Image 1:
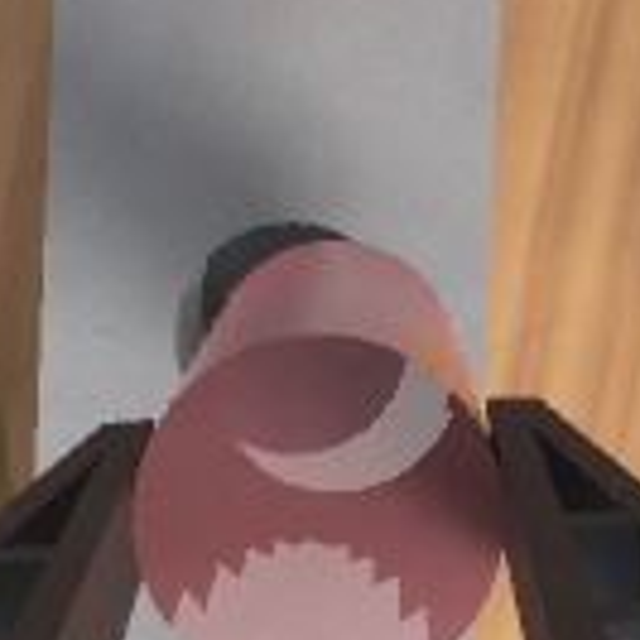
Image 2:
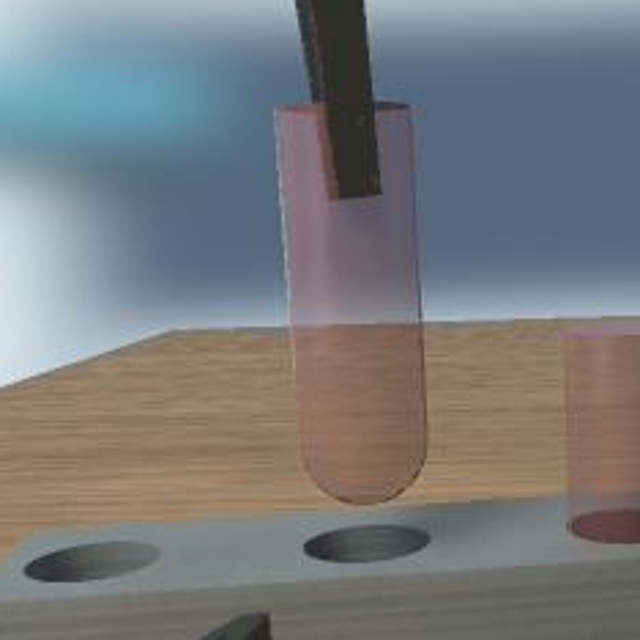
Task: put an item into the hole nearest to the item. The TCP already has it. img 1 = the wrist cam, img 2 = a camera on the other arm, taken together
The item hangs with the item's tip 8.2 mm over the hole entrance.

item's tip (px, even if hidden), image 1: [336, 347]
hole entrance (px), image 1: [291, 339]
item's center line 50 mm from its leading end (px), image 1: [323, 470]
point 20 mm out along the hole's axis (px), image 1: [281, 375]
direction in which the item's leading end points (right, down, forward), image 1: [0.03, -0.04, 1.00]
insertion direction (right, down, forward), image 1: [0.03, -0.04, 1.00]
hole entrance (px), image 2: [367, 542]
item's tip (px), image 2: [368, 502]
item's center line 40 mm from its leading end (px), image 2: [352, 256]
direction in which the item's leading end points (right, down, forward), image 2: [0.03, 0.98, 0.20]
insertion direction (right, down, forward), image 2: [0.03, 0.98, 0.20]
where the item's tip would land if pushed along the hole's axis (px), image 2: [371, 550]
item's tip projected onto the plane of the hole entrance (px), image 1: [338, 333]
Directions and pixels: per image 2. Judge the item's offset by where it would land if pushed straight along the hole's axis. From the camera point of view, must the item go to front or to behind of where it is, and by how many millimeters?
To behind, 4.3 mm
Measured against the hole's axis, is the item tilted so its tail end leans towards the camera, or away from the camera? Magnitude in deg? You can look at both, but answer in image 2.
0 degrees
